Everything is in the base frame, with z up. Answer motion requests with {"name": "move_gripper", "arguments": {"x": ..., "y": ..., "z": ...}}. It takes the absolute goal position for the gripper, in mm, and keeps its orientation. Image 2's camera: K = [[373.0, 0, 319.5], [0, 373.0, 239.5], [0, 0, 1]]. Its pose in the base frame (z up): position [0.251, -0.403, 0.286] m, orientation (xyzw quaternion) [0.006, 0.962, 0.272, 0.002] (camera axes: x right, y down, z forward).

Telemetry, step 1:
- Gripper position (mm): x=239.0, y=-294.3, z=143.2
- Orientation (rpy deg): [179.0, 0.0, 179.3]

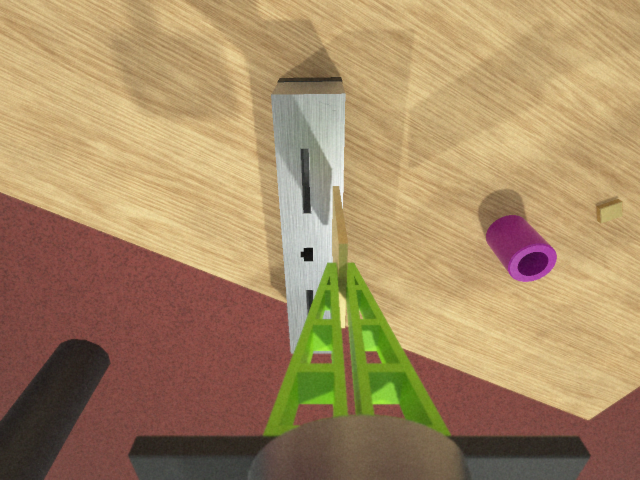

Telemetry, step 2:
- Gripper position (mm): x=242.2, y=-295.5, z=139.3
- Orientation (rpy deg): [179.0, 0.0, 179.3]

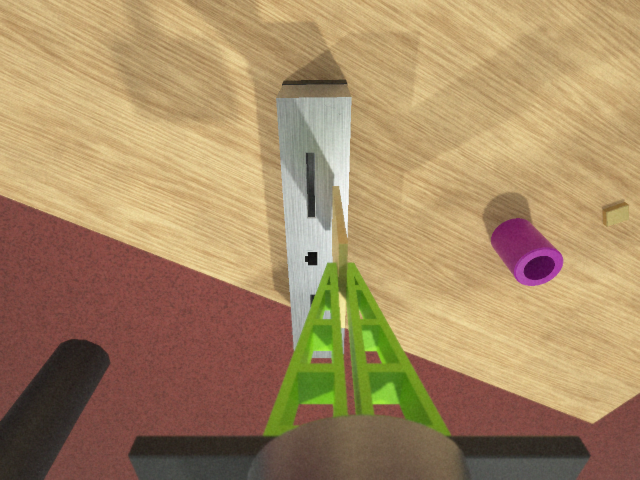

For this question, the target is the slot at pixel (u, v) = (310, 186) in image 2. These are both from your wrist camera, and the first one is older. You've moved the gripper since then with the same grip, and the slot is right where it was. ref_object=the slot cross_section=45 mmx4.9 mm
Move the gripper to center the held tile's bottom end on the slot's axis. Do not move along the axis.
{"name": "move_gripper", "arguments": {"x": 258.0, "y": -313.6, "z": 139.3}}
